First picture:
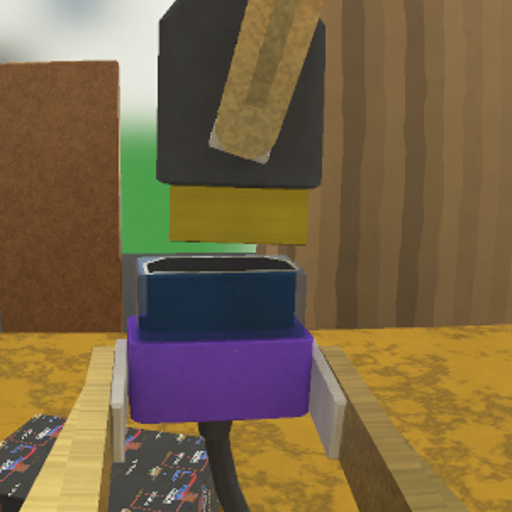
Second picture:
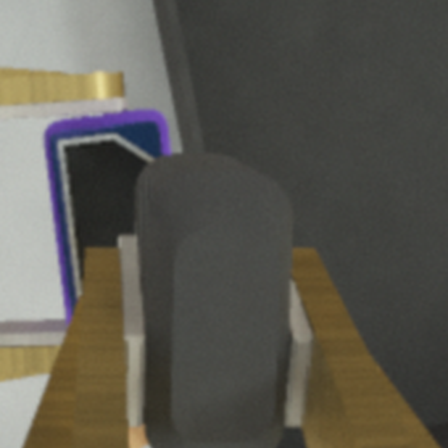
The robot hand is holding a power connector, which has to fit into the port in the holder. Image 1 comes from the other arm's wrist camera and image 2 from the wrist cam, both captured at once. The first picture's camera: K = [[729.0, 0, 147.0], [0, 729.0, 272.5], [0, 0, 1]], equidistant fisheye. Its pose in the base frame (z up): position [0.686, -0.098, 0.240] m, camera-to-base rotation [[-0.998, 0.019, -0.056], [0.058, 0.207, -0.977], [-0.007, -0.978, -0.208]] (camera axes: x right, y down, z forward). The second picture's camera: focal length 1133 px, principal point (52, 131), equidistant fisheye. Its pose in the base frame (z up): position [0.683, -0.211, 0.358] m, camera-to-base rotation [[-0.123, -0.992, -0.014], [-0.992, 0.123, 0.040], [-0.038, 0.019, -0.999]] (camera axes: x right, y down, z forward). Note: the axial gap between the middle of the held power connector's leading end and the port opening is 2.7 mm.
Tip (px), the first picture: (236, 238)
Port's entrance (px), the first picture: (218, 264)
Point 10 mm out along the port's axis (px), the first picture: (219, 202)
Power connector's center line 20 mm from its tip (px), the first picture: (240, 122)
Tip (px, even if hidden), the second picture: (185, 261)
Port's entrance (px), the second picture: (116, 232)
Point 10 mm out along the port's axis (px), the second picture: (116, 241)
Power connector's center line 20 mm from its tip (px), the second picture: (200, 290)
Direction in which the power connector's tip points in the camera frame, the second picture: [0.03, -0.04, 1.00]
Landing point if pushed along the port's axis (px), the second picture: (184, 258)
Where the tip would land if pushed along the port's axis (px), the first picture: (236, 253)
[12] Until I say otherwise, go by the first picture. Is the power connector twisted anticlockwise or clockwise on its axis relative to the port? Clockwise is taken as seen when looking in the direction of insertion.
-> Clockwise
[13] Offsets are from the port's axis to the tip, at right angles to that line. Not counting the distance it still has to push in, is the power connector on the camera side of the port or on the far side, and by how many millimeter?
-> On the far side, 9 mm.
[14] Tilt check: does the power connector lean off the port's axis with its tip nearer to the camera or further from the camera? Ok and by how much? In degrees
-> 1° nearer
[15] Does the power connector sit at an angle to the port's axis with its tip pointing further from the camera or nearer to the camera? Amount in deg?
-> 1° nearer
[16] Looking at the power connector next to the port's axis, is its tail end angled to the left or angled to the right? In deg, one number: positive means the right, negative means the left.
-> 1
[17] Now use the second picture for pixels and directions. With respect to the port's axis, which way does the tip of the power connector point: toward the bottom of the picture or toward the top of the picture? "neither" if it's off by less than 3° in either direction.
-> neither
